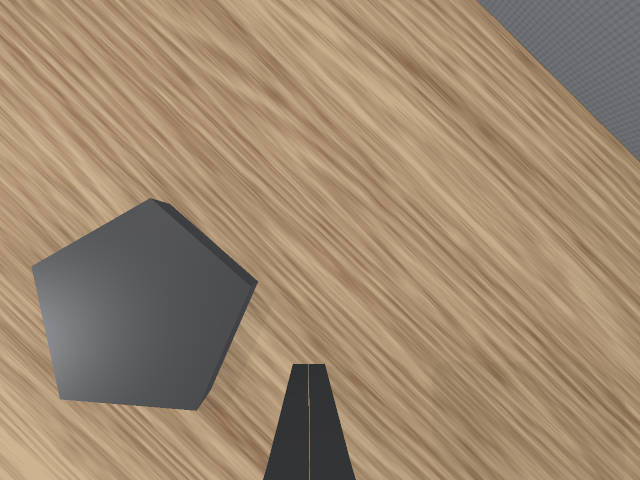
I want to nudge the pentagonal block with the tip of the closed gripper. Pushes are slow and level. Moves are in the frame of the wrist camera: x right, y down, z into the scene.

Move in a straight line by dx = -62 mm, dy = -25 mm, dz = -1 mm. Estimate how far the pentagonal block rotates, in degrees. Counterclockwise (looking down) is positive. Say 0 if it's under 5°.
0
